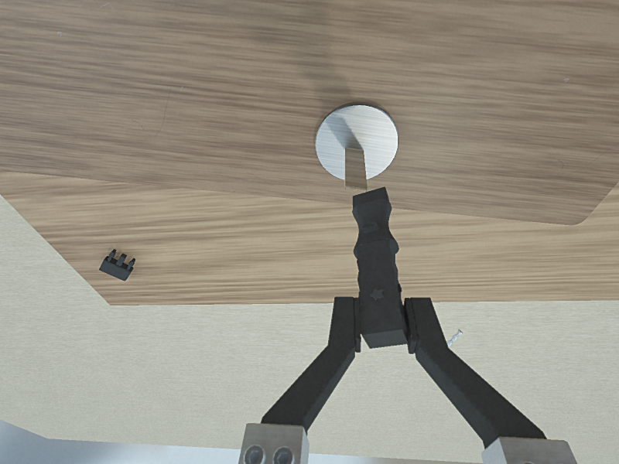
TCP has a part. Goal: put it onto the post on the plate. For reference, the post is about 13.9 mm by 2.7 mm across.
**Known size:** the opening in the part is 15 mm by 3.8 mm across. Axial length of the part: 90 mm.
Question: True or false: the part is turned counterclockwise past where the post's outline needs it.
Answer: True
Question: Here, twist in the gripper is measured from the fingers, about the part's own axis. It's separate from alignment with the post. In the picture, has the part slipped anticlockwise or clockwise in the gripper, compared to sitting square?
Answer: anticlockwise
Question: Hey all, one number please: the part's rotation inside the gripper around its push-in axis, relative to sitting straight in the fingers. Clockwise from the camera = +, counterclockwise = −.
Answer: -18°
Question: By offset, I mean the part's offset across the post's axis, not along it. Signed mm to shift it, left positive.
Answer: 8.2 mm
